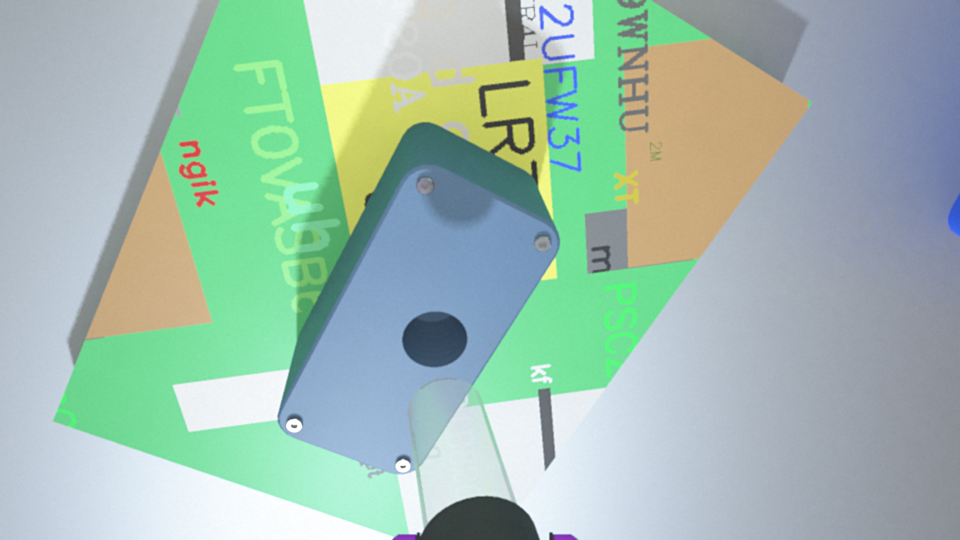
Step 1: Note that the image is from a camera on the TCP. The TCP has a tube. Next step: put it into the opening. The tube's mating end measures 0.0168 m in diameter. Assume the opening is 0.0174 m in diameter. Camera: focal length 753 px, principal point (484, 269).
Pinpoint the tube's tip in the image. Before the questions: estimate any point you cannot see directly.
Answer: (445, 410)
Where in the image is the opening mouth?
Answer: (434, 339)
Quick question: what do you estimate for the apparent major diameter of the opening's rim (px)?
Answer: 65
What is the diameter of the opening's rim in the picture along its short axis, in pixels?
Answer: 56
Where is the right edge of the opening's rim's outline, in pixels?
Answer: (467, 337)
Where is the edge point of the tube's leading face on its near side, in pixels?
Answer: (443, 379)
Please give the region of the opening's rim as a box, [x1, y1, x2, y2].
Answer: [402, 311, 467, 367]
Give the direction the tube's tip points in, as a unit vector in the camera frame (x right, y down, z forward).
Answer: [-0.17, -0.33, 0.93]
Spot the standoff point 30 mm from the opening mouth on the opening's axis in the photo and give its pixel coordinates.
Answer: (438, 407)
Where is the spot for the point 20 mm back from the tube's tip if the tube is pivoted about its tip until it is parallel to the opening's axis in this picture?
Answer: (449, 471)
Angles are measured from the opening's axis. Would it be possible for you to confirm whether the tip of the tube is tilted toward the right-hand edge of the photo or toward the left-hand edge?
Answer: It is tilted toward the left-hand edge.
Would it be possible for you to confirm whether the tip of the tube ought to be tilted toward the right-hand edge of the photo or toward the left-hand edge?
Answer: It ought to be tilted toward the right-hand edge.
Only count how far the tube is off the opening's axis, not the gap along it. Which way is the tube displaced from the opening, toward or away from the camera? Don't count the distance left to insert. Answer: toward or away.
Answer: toward
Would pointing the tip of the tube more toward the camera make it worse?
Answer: No
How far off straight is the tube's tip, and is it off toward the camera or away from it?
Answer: 6°, away from the camera
